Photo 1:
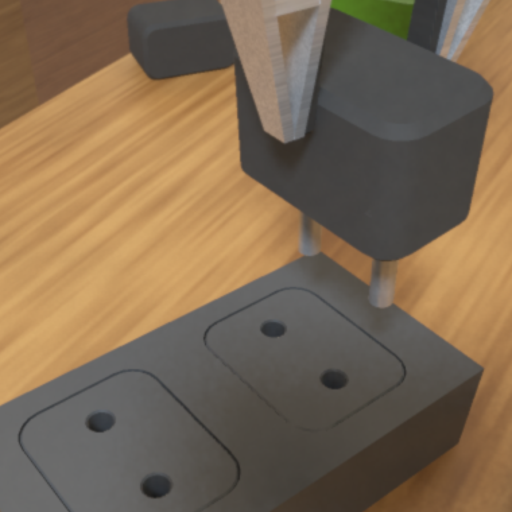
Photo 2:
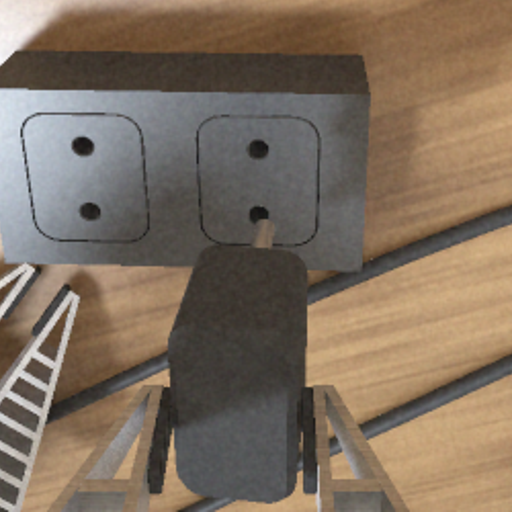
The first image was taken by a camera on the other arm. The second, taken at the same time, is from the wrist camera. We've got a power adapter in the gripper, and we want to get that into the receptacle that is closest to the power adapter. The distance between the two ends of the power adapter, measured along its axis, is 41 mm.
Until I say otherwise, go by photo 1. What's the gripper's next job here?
Swing the power adapter's tail end 3° to the right and 3° further from the camera, pivoting on its tip. Shift the power adapter 6.1 mm to the left and 1.6 mm further from the camera. Then slide it straight in.
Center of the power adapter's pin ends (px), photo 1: (343, 275)
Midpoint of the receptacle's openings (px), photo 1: (302, 352)
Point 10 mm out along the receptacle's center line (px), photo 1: (306, 316)
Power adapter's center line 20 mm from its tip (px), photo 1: (349, 183)
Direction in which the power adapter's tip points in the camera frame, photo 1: [0.06, 0.65, 0.75]
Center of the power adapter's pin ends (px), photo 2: (265, 262)
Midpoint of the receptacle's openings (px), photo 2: (258, 183)
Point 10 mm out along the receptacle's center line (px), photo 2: (255, 207)
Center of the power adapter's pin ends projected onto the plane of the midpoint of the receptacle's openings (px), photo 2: (270, 202)
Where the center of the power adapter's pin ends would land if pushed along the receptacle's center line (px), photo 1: (331, 361)
